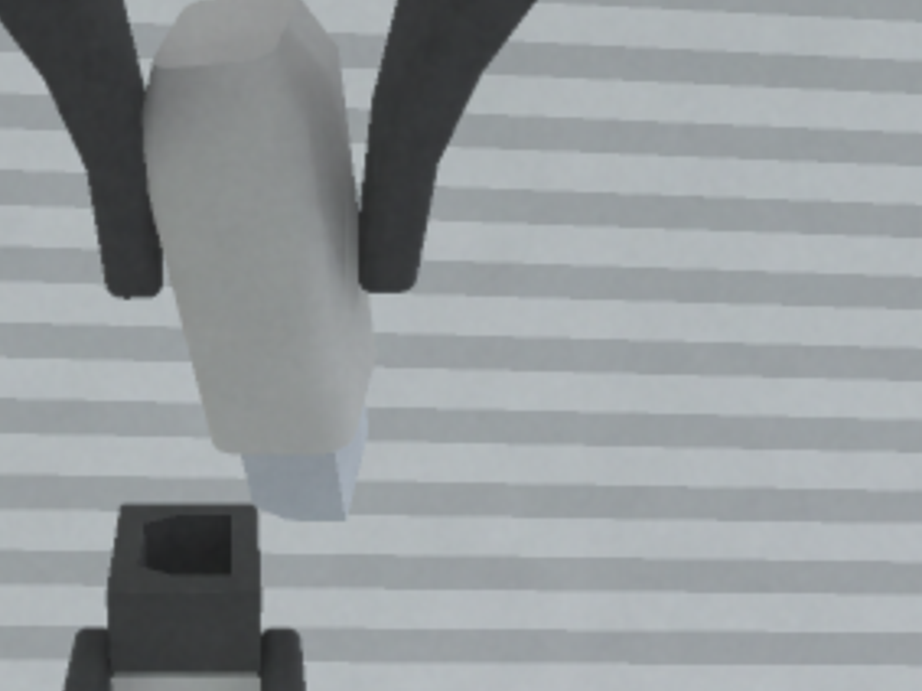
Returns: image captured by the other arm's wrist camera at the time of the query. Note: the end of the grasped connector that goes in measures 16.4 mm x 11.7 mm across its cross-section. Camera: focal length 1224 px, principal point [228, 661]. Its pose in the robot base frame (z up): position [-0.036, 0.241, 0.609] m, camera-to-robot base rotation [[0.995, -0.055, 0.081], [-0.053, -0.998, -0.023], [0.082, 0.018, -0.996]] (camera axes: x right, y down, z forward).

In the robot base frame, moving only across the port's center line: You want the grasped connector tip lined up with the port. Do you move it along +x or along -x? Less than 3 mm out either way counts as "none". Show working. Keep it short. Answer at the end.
Move right ≈ -15.6 mm, along [0.99, -0.06, 0.10]
Move farther from the camera ≈ 7.7 mm, along [0.11, 0.54, -0.83]
x: -15.6 × 0.99 + 7.7 × 0.11 = -14.6 mm
Answer: -x
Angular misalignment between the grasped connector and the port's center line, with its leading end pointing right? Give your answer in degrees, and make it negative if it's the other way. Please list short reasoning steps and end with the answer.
Leading end at [310, 475]
50 mm back along its center line: [231, 54]
If it were straight, that would be at [329, 8]
The difference has a component of 99.8 px left
At about 10.61 px/mm, that's 99.8 / 10.61 = 9.4 mm
Its rear end leans asin(9.4 / 50) = 11° that way, so its leading end points right
Answer: +11
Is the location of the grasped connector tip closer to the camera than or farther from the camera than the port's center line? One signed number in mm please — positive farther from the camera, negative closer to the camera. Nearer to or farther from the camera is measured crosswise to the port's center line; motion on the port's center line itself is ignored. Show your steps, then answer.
Leading end at [310, 475], port at [186, 544]
Gap along the axis ≈ 13.7 mm
Pushed straight in, it lands at [306, 574]
Its miss has a component of 29.3 px closer to the camera
Scale that way ≈ 3.79 px/mm
Offset = 29.3 / 3.79 = 7.7 mm
Answer: -7.7
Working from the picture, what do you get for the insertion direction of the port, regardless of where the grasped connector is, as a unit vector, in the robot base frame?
[0.00, -0.84, -0.54]
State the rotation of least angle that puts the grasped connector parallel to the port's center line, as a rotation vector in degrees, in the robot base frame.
[-13, 7, -10]
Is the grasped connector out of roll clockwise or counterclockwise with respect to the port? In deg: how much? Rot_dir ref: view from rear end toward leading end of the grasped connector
Clockwise, 15 degrees
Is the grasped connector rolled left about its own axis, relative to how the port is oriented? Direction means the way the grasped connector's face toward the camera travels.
Yes
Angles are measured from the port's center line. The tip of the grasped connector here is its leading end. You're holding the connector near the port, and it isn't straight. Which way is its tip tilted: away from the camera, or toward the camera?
away
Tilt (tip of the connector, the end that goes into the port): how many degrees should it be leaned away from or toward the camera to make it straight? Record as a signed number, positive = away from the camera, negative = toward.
-14°
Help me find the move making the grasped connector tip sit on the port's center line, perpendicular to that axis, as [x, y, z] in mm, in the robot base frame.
[-14.6, 5.1, -7.9]
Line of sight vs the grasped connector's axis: 50 degrees
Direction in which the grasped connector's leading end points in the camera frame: [0.19, 0.65, 0.73]
